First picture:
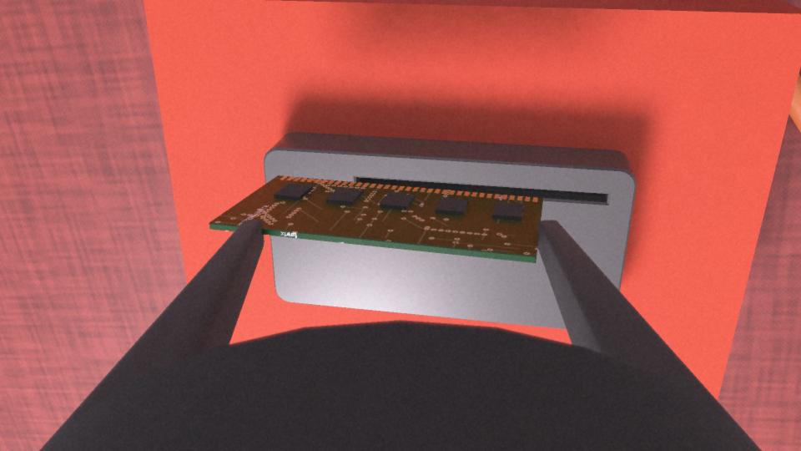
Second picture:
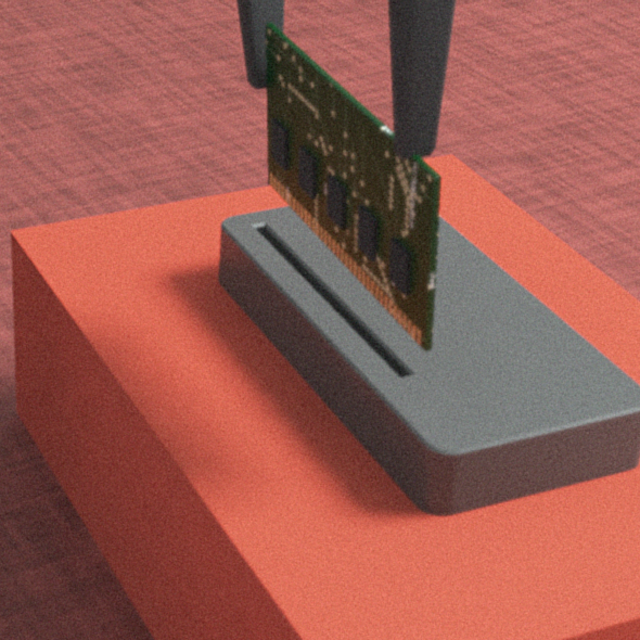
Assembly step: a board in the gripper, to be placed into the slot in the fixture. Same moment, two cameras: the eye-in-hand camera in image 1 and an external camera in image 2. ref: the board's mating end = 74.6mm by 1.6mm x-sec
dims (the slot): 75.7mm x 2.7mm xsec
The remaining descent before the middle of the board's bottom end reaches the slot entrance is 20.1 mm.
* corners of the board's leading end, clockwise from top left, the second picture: [270, 187], [276, 185], [427, 346], [421, 348]

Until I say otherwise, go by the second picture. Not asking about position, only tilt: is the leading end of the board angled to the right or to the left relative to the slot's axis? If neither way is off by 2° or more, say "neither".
right

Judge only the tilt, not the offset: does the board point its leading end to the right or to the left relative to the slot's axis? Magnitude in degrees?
right, 4°
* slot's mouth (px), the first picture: [478, 190]
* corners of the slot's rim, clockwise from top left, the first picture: [357, 178], [606, 194], [605, 203], [357, 186]
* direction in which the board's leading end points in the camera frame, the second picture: [0.06, 0.78, 0.62]

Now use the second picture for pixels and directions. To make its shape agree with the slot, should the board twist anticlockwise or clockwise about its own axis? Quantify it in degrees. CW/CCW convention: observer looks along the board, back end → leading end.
0°
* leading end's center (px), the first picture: [405, 188]
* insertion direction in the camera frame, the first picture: [0.18, -0.43, 0.89]
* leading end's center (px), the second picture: [343, 261]
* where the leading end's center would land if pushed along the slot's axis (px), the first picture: [416, 163]
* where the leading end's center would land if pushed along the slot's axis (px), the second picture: [336, 338]
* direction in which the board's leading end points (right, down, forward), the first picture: [0.22, -0.33, 0.92]

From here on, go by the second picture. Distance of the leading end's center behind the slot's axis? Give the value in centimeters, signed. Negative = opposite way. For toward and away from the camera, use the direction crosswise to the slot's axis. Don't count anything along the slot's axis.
-2.00

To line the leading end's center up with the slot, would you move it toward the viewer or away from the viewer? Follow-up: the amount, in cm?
away, 2.00 cm
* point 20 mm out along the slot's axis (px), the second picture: [334, 219]
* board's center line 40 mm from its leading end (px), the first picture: [366, 239]
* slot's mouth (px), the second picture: [327, 294]

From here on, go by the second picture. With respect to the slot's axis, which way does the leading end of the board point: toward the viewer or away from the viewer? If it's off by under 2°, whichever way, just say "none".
away

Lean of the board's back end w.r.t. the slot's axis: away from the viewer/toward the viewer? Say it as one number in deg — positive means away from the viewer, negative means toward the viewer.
-5
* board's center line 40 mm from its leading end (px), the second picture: [346, 100]
